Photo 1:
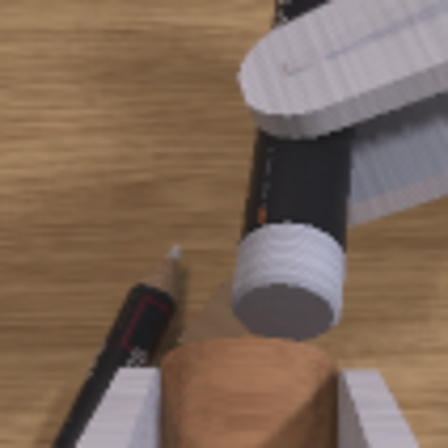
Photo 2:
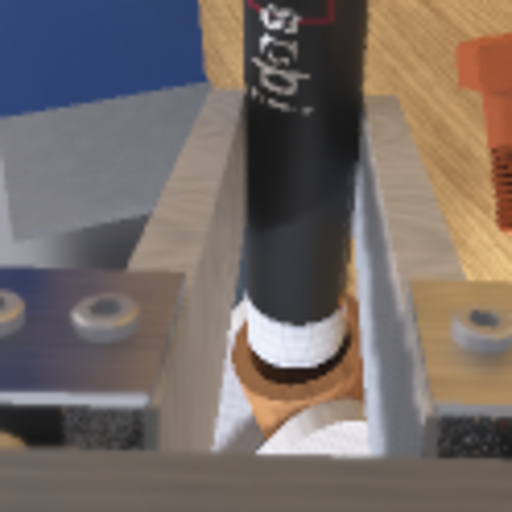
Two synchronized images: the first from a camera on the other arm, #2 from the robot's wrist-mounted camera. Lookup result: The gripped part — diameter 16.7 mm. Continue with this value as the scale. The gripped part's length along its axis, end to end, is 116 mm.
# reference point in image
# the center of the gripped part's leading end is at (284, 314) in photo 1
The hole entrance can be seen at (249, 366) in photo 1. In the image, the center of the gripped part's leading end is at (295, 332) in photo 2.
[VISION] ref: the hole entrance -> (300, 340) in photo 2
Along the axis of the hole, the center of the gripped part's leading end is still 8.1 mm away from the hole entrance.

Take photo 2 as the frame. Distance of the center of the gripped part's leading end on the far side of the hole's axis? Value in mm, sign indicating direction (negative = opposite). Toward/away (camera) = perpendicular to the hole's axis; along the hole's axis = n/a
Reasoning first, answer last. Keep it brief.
Photo 2: leading end at (295, 332), hole at (300, 340)
Photo 1: leading end at (284, 314), hole at (249, 366)
Let g be the gap along the axis, d the offset away from photo 2's camera, and s the offset to the right in photo 2
s ≈ -0.3 mm
In photo 2 it looks 1.6 mm out along the axis: 0.67 g + 0.74 d = 1.6
In photo 1 it looks 7.9 mm out along the axis: 0.95 g - 0.01 d - 0.31 s = 7.9
Solving: g = 8.2 mm, d = -5.2 mm
Answer: -5.2
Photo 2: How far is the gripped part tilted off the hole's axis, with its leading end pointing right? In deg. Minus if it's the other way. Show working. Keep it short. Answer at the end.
Leading end at (295, 332)
50 mm back along its center line: (304, 98)
If it were straight, that would be at (207, 104)
The difference has a component of 91.7 px right
At about 7.07 px/mm, that's 91.7 / 7.07 = 13.0 mm
Its back end leans asin(13.0 / 50) = 15° that way, so its leading end points left
Answer: -15
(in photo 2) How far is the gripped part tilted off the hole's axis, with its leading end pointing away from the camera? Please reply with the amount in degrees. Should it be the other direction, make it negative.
5
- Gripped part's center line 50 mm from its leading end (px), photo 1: (310, 85)
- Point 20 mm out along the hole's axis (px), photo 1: (250, 242)
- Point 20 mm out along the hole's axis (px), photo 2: (271, 264)
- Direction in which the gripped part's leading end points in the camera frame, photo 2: [-0.05, 0.80, 0.59]
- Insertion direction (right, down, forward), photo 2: [0.23, 0.79, 0.57]
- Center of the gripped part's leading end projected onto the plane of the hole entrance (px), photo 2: (307, 362)
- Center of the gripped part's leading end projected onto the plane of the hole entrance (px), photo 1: (285, 365)
